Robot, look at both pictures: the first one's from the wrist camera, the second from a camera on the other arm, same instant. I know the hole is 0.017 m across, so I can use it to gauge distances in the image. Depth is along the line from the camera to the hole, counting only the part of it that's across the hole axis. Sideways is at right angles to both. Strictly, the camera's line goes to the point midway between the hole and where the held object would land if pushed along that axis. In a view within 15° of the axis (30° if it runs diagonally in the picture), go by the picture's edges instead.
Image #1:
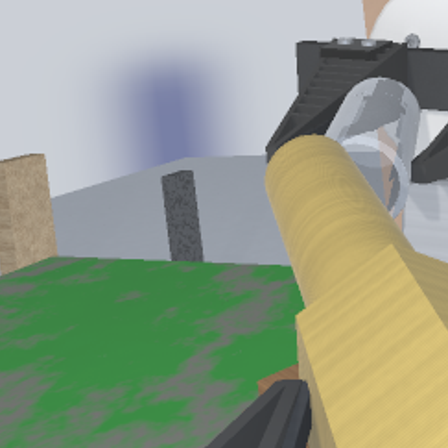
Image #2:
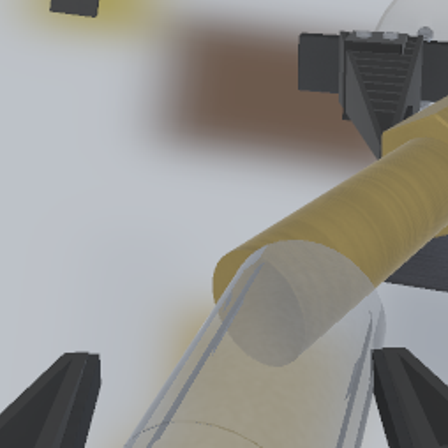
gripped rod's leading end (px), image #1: [309, 176]
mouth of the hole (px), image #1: [356, 185]
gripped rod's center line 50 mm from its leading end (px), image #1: [382, 319]
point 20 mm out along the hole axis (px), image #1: [341, 230]
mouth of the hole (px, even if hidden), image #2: [306, 314]
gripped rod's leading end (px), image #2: [256, 308]
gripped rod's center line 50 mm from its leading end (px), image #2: [420, 186]
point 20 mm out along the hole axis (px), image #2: [336, 241]
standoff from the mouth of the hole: 4.6 mm
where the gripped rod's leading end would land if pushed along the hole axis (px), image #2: [245, 327]
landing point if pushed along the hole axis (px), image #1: [314, 168]
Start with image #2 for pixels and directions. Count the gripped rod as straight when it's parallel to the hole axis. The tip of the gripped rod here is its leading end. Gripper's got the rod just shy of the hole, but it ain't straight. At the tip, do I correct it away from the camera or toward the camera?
Toward
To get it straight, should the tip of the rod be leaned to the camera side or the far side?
Lean it 10° to the camera side.
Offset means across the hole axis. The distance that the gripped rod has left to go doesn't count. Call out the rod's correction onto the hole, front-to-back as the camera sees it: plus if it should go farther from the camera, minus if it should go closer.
-6.5 mm
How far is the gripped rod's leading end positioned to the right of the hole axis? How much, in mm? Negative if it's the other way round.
-6.2
